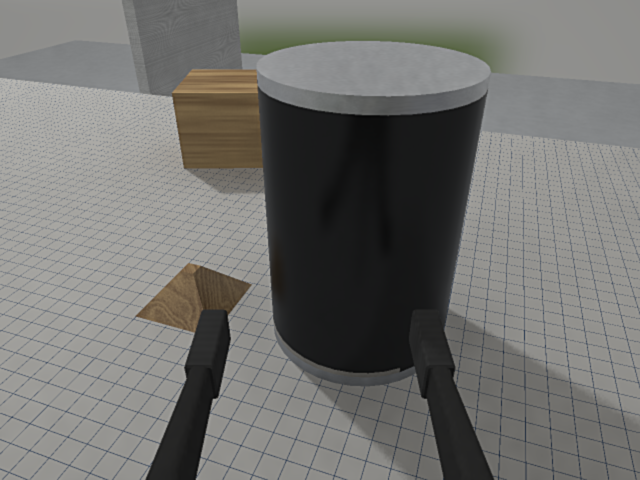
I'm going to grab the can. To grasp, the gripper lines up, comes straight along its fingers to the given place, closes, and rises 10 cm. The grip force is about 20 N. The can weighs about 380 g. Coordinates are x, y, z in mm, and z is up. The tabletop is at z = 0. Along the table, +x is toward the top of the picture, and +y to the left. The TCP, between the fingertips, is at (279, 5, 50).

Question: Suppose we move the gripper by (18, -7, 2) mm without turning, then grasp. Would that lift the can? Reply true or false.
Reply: false
